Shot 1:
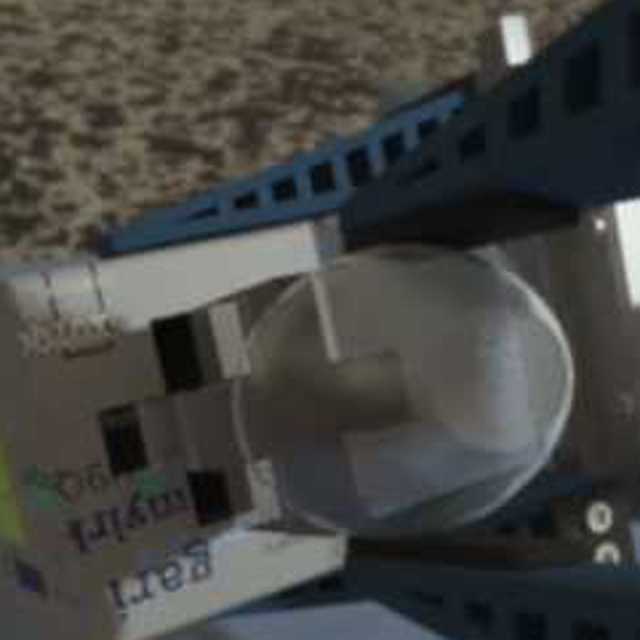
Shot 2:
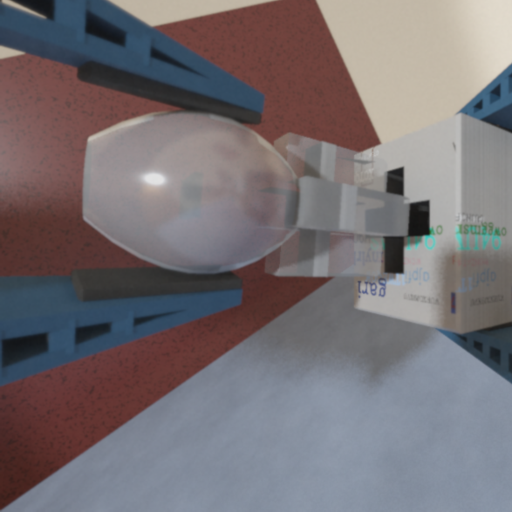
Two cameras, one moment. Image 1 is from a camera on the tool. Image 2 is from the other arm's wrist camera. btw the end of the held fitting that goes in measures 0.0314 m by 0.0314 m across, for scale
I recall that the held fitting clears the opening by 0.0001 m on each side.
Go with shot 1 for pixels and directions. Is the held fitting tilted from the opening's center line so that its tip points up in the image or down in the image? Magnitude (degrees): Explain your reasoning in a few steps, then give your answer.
Tip at (241, 414)
50 mm back along its center line: (451, 385)
If it were straight, that would be at (458, 411)
The difference has a component of 26.4 px up in the image
At about 9.97 px/mm, that's 26.4 / 9.97 = 2.6 mm
Its back end leans asin(2.6 / 50) = 3° that way, so its tip points down in the image
=> down, 3 degrees
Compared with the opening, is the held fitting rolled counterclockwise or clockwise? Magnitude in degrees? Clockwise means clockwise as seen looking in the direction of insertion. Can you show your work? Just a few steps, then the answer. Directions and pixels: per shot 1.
Across its tip, its midline runs from (218, 311) to (263, 515)
Matched to the opening, that would run from (215, 311) to (266, 514)
So it's rolled about 2° clockwise
=> clockwise, 2 degrees
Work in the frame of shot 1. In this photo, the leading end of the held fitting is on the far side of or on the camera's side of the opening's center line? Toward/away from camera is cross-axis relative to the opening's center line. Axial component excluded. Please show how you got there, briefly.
Shot 1: tip at (241, 414), opening at (203, 417)
Shot 2: tip at (374, 219), opening at (393, 221)
Let g be the gap along the axis, d the offset away from shot 1's camera, and s the offset downward in shot 1
s ≈ -0.5 mm
In shot 1 it looks 5.3 mm out along the axis: 0.4 g + 0.91 d = 5.3
In shot 2 it looks 5.4 mm out along the axis: 0.79 g - 0.6 d + 0.08 s = 5.4
Solving: g = 8.5 mm, d = 2.1 mm
=> far side
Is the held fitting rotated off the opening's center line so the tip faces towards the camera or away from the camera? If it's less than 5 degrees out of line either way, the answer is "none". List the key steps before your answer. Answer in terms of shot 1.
Tip at (241, 414)
50 mm back along its center line: (451, 385)
If it were straight, that would be at (458, 411)
The difference has a component of 6.2 px towards the camera
At about 7.98 px/mm, that's 6.2 / 7.98 = 0.8 mm
Its back end leans asin(0.8 / 50) = 1° that way, so its tip points away from the camera
=> none
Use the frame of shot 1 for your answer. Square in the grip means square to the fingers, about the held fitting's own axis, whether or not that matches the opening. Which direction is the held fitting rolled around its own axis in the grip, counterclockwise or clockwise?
counterclockwise
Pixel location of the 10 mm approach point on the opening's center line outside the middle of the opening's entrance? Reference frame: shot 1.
(232, 417)
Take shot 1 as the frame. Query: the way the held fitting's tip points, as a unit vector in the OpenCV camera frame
[-0.47, 0.02, 0.88]
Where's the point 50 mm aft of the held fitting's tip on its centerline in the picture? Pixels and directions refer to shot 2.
(147, 187)
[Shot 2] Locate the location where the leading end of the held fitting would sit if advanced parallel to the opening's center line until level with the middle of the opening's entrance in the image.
(398, 220)
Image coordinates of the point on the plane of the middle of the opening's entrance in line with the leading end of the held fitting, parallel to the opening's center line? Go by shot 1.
(216, 414)
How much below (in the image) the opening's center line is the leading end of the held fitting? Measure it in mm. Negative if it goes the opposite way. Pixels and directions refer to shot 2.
-0.2
